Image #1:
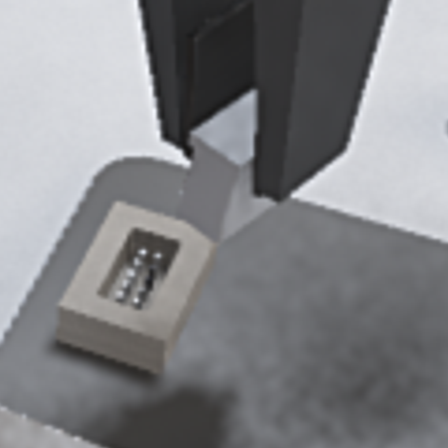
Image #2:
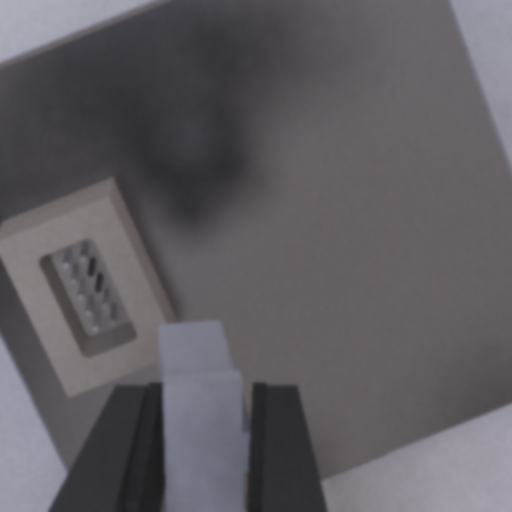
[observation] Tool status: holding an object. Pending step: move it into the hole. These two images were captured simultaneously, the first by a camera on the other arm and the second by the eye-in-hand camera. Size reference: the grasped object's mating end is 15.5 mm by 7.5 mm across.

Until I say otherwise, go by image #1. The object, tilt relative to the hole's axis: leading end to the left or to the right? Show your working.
Leading end at (231,204)
10 mm back along its center line: (247,153)
If it were straight, that would be at (240,151)
The difference has a component of 6.9 px to the right
At about 7.79 px/mm, that's 6.9 / 7.79 = 0.9 mm
Its tail end leans asin(0.9 / 10) = 5° that way, so its leading end points to the left
Answer: Left
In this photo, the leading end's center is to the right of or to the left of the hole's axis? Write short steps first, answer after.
Leading end at (231,204), hole at (140,268)
Gap along the axis ≈ 23.3 mm
Pushed straight in, it lands at (213,318)
Its miss has a component of 79.3 px to the right
Scale that way ≈ 7.0 px/mm
Offset = 79.3 / 7.0 = 11.3 mm
Answer: Right
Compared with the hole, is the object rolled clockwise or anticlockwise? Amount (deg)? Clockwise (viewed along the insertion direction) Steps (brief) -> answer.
Across its leading end, its midline runs from (210,189) to (253,219)
Matched to the hole, that would run from (205,194) to (258,214)
So it's rolled about 21° clockwise
Answer: Clockwise, 21°
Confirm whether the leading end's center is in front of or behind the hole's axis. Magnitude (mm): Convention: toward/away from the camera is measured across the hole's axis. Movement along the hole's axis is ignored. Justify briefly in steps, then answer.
Image #1: leading end at (231,204), hole at (140,268)
Image #2: leading end at (191,384), hole at (88,298)
Let g be the gap along the axis, d the offset away from image #1's camera, and s the offset to the right in image #1
s ≈ 11.3 mm
In image #1 it looks 10.4 mm out along the axis: 0.7 g + 0.72 d - 0.02 s = 10.4
In image #2 it looks 7.6 mm out along the axis: 0.43 g - 0.62 d - 0.65 s = 7.6
Solving: g = 23.3 mm, d = -7.9 mm
Answer: In front, 7.9 mm
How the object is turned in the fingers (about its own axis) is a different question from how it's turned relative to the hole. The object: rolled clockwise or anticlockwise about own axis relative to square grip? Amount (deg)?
0°
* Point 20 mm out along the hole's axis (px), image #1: (152,171)
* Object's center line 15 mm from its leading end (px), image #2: (203,452)
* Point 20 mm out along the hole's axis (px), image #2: (73,373)
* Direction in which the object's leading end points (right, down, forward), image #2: [-0.16, -0.16, 0.97]
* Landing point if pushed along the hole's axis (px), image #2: (191,296)
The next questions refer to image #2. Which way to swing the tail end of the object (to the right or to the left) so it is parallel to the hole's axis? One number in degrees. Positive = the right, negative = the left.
-5
